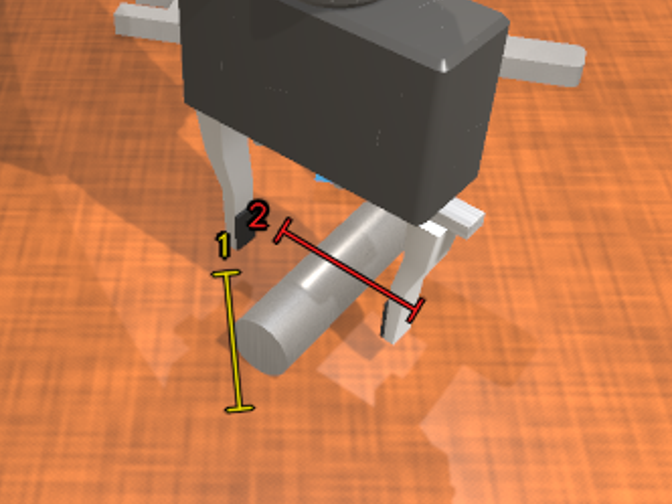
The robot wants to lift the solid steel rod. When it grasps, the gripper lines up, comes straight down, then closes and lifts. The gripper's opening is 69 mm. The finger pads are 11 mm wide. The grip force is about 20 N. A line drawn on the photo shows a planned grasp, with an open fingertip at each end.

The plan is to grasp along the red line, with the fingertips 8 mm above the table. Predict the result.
It's held firmly, and lifts cleanly.
